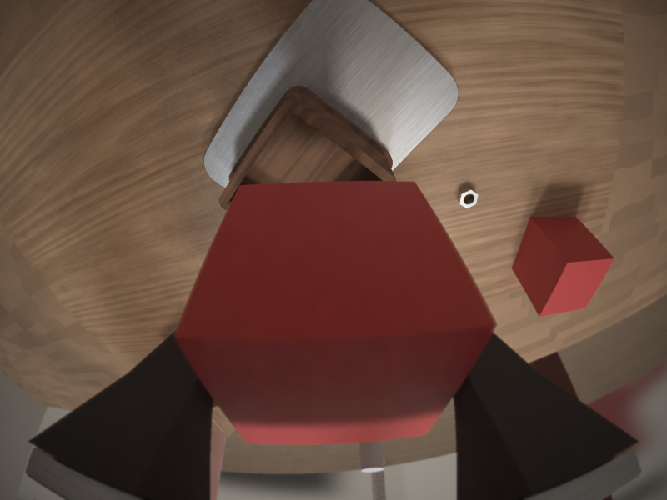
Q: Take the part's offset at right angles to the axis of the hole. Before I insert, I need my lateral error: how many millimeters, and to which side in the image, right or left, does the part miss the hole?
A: 9.1 mm, right

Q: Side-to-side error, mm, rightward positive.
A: 9.1 mm

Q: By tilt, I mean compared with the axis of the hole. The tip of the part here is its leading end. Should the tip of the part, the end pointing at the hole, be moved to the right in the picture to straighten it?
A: Yes

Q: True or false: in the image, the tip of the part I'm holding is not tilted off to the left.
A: False

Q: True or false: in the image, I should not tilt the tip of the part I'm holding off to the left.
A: True

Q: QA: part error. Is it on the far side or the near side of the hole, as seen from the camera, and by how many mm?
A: Near side, 1.8 mm
